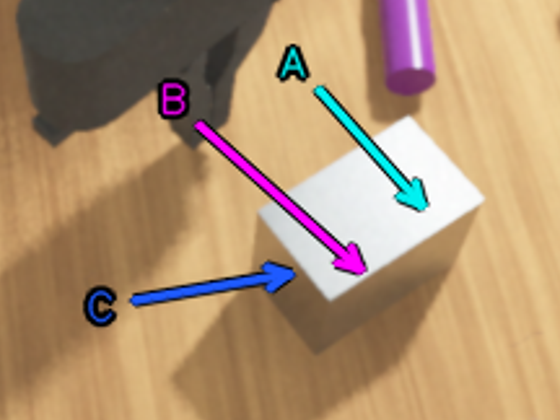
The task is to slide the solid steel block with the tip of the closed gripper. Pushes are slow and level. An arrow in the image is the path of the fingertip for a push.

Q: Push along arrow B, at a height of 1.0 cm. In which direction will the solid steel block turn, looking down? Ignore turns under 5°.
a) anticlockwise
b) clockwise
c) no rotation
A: a
